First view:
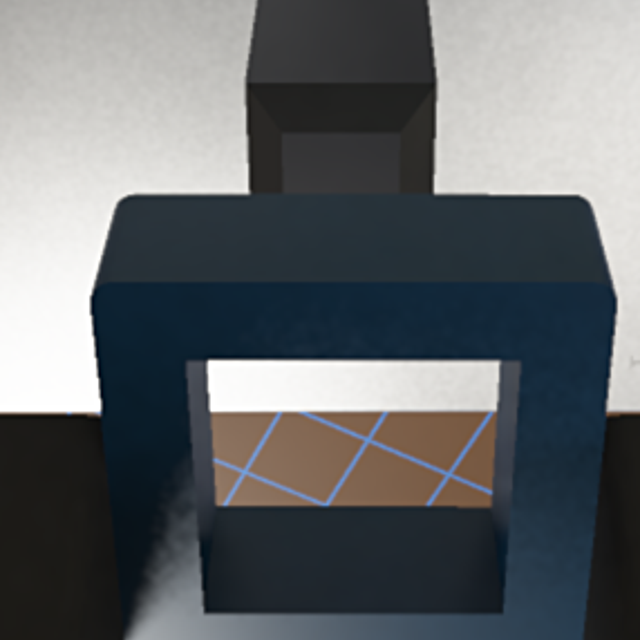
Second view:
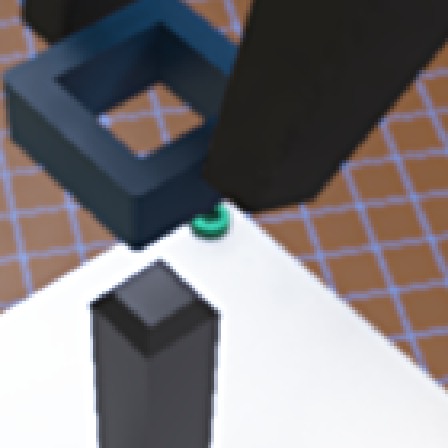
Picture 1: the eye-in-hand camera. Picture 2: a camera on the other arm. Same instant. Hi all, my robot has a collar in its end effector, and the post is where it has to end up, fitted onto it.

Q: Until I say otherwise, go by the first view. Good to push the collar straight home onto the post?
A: Yes. It's lined up and straight, so push it straight on.
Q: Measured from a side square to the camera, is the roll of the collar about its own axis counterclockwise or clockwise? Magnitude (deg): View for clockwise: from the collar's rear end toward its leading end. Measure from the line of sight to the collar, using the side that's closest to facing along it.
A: counterclockwise, 0.2°
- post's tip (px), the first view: (341, 186)
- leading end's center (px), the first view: (353, 391)
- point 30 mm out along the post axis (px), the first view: (335, 533)
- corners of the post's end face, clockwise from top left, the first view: (281, 132), (400, 132), (398, 238), (284, 238)
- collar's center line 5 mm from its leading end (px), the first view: (353, 458)
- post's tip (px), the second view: (154, 294)
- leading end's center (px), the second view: (150, 148)
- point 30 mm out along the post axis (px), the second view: (154, 67)
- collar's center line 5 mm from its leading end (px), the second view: (151, 107)
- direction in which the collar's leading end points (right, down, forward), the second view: [-0.03, 0.53, 0.85]
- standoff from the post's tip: 19.9 mm
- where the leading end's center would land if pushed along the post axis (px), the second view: (151, 289)
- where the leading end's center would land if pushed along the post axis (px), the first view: (354, 189)
